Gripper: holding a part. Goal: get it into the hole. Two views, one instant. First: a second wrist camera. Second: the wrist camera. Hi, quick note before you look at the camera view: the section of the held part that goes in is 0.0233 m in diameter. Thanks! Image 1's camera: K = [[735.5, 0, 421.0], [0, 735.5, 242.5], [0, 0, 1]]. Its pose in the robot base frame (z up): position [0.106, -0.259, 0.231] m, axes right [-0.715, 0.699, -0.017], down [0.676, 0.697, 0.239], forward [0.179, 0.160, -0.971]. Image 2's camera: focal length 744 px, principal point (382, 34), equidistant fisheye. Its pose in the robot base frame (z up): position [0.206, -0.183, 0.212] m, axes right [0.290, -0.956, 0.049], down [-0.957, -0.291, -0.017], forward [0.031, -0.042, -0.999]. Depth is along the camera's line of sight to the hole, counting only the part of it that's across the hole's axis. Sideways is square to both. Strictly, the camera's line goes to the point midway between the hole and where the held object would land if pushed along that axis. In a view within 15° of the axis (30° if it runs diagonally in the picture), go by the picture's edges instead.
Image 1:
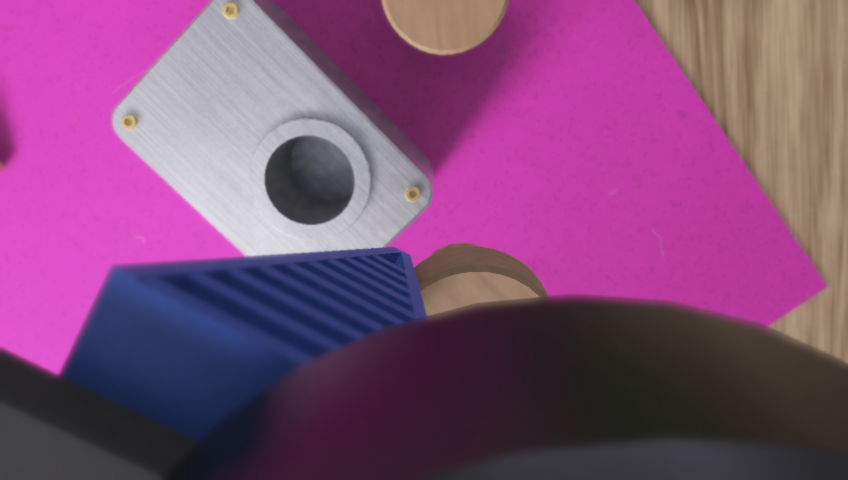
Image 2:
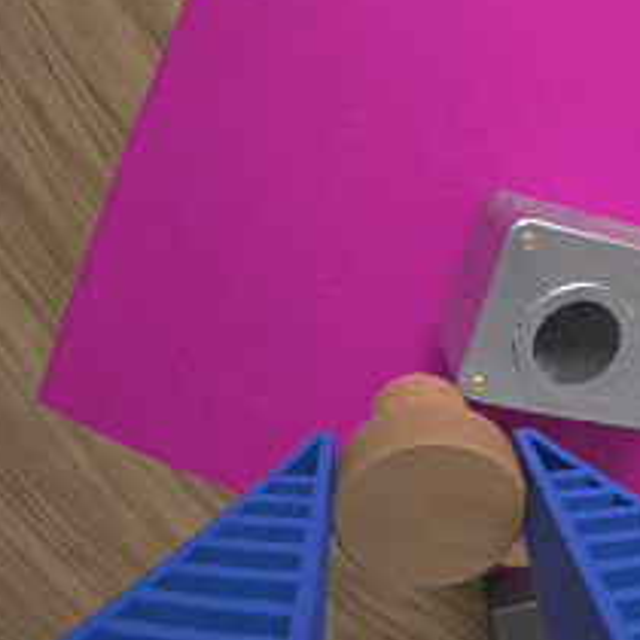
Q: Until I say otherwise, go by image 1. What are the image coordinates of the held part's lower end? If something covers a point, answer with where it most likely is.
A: (461, 285)

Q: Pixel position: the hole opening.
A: (309, 180)

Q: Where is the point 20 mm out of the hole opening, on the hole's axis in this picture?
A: (295, 194)

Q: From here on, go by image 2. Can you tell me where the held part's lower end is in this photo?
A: (417, 416)

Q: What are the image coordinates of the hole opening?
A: (577, 343)

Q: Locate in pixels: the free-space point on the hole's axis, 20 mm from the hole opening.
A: (602, 375)

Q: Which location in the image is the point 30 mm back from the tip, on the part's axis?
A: (427, 494)

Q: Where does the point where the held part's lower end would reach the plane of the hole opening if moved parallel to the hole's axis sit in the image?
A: (406, 360)

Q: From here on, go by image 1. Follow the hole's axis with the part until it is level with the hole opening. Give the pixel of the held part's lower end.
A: (457, 253)

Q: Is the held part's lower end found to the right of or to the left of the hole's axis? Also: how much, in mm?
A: Right, 39 mm

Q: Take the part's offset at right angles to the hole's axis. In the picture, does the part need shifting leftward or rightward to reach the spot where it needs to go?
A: It needs shifting leftward.

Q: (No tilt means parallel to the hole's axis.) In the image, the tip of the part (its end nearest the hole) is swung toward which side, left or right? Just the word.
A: left

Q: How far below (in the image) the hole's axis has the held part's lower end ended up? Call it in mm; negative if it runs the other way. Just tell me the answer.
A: 19

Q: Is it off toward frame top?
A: No

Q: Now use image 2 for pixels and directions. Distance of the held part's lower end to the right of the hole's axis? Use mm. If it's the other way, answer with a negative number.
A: -40
